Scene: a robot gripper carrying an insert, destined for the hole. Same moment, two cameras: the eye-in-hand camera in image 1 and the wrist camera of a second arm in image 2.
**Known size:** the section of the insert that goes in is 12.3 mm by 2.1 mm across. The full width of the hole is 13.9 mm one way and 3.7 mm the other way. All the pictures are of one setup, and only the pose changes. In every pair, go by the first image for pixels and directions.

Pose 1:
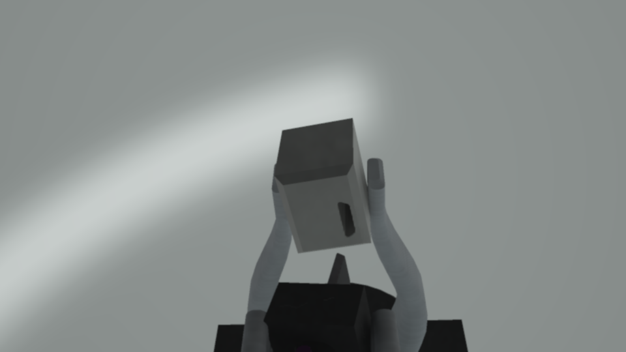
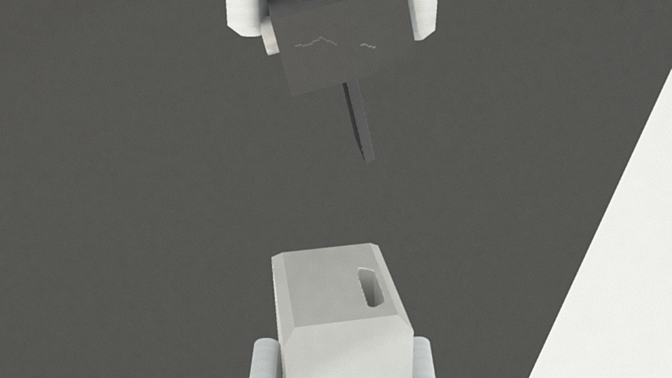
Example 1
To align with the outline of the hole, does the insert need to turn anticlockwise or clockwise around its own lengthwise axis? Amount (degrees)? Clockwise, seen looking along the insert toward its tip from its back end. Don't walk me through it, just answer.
2 degrees anticlockwise
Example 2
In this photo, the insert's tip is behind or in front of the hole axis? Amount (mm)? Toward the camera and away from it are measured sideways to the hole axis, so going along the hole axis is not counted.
4.7 mm in front
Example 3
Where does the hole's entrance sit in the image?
(346, 219)

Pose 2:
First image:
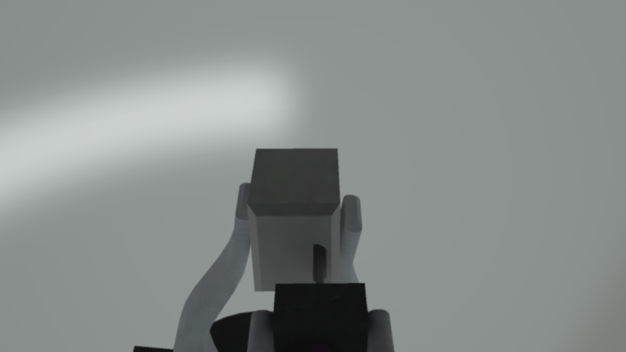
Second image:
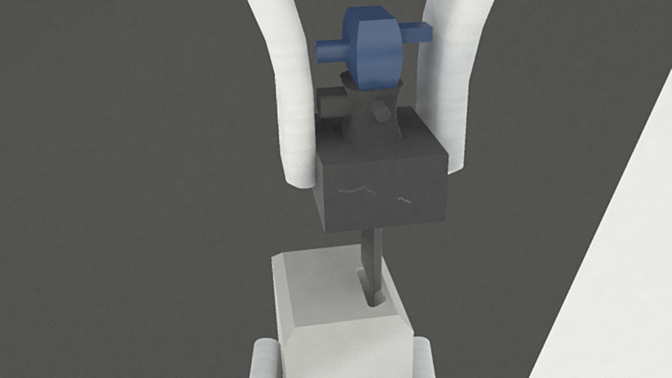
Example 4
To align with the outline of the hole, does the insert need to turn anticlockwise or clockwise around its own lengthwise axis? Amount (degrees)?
0 degrees
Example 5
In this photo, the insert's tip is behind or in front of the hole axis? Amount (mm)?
0.4 mm behind
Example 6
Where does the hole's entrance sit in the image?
(319, 263)

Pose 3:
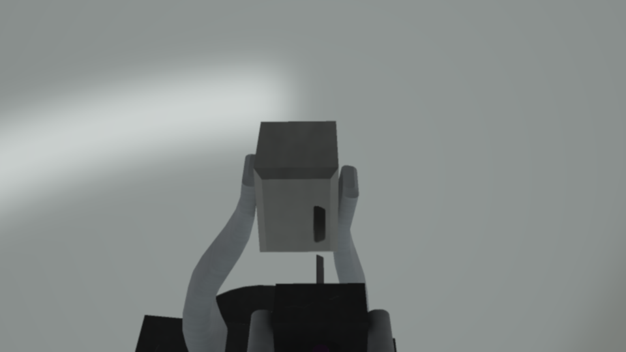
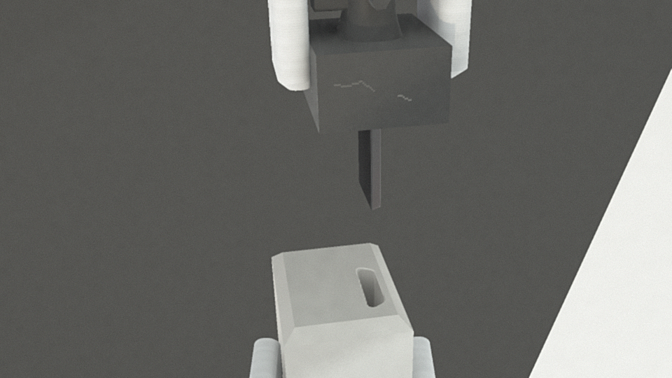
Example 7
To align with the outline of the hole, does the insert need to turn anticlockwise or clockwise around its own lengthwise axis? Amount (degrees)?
0 degrees
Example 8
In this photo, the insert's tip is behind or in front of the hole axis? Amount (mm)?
0.0 mm
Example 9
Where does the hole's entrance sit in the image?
(319, 224)

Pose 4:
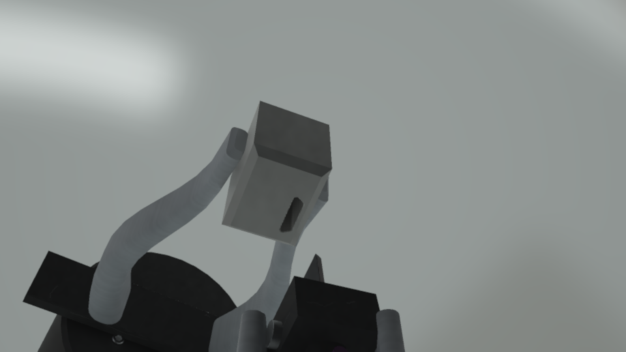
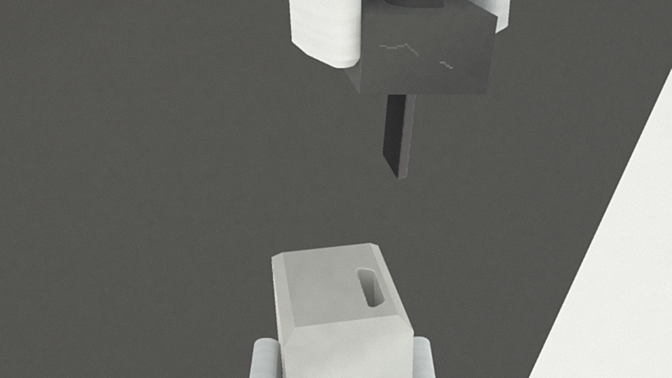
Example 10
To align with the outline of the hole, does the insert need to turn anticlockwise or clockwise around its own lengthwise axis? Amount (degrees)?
1 degree clockwise
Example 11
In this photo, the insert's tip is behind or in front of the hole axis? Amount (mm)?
0.2 mm in front
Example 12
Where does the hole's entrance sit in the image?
(292, 216)
